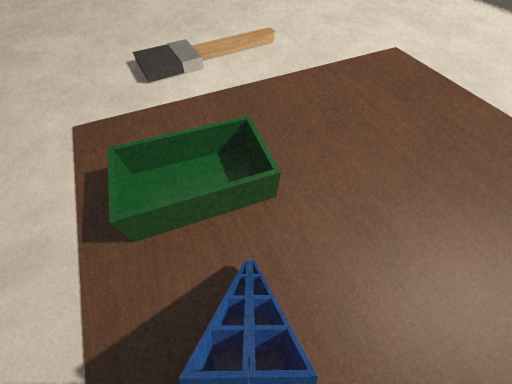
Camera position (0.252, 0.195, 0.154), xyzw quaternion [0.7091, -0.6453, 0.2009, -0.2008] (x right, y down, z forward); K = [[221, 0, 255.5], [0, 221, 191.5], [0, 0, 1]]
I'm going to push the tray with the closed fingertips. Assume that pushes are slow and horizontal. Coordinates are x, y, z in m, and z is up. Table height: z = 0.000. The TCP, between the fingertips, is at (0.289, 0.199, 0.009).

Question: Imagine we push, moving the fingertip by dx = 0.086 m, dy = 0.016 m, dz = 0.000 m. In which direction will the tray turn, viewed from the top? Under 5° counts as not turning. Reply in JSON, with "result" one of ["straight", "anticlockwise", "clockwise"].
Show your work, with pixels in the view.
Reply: The push goes from (249, 267) to (241, 162).
In the view, it goes mostly up.
The center of mass is at (197, 176).
The push's line passes right of the center of mass.
Pushing up, right of the center of mass, turns it counterclockwise.
Answer: {"result": "anticlockwise"}
